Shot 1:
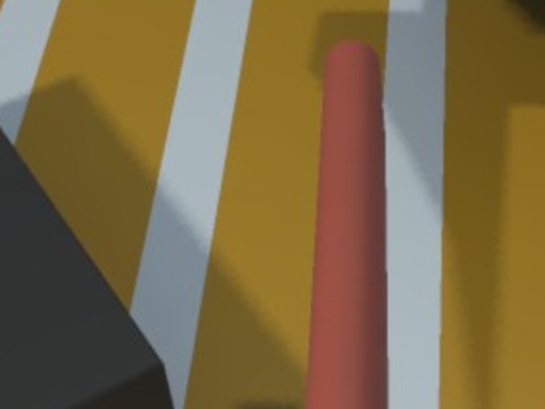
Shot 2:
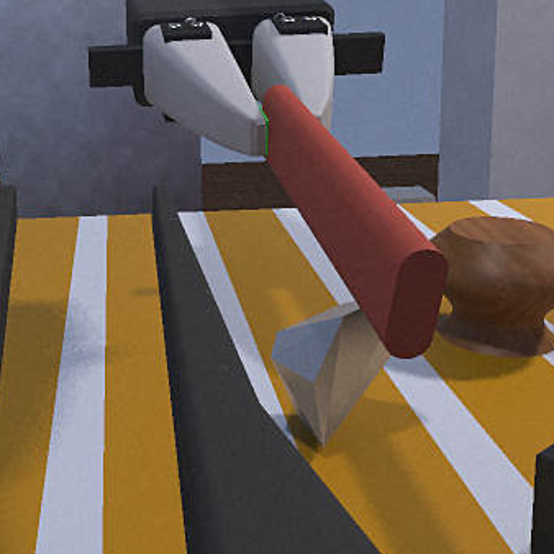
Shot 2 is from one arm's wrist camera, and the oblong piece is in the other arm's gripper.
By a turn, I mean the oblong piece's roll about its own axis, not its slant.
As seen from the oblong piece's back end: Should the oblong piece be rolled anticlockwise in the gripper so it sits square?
No
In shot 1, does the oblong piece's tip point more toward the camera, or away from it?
Away
